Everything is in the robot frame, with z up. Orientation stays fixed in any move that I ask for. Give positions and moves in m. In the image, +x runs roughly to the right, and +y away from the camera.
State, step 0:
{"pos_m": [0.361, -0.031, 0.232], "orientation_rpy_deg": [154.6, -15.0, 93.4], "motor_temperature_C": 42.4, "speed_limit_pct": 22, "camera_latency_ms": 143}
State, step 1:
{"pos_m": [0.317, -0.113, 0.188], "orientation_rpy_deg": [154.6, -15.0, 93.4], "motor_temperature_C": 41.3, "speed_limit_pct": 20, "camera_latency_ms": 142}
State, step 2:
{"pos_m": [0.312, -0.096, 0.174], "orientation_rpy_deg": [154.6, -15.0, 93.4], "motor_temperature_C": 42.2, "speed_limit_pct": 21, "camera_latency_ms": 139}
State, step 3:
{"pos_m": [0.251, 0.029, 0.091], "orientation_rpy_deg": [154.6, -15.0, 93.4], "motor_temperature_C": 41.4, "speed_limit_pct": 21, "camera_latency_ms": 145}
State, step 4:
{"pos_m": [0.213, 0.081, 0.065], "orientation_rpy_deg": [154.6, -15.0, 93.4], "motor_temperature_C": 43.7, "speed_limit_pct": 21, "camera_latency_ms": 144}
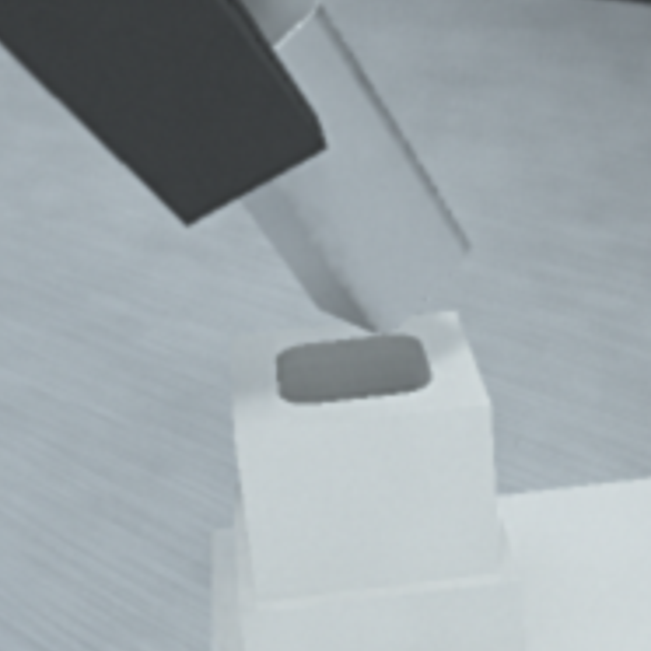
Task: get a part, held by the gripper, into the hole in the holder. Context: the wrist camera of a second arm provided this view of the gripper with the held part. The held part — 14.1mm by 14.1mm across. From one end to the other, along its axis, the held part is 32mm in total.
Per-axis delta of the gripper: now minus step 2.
[-0.099, 0.177, -0.109]

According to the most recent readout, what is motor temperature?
43.7 C

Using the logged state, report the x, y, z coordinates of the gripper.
[0.213, 0.081, 0.065]

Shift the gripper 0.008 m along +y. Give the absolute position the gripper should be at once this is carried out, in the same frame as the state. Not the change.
[0.213, 0.089, 0.065]
